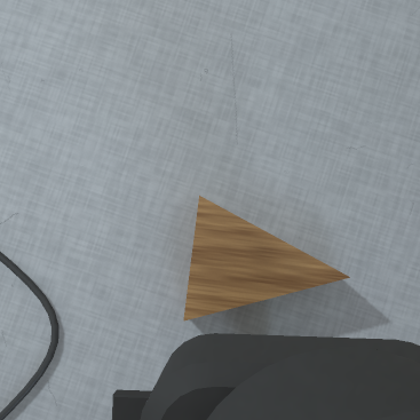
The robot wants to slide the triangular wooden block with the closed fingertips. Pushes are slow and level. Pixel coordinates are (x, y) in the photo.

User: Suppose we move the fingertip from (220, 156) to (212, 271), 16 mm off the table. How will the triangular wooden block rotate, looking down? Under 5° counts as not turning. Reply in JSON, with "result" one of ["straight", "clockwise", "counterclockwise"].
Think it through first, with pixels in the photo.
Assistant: In the photo, it goes mostly down.
The center of mass is at (243, 264).
The push's line passes left of the center of mass.
Pushing down, left of the center of mass, turns it counterclockwise.
Answer: {"result": "counterclockwise"}
